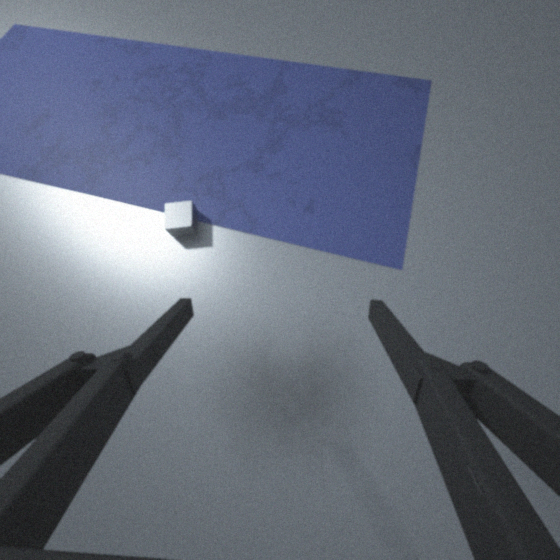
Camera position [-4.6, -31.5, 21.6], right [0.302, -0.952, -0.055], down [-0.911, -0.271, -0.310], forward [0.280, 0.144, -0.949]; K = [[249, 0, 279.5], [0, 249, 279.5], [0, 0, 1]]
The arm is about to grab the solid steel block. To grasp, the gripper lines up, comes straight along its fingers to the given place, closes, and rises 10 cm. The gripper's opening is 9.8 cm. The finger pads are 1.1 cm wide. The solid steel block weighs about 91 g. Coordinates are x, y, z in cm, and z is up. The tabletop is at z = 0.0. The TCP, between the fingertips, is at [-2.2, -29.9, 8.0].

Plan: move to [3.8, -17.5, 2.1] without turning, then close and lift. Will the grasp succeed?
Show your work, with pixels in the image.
Open fingertips: [123, 221] and [227, 220]
Their height above the table: 2.1 cm
Way in: clear.
Between the pads: nothing. They close 0.2 cm short of it.
Answer: No
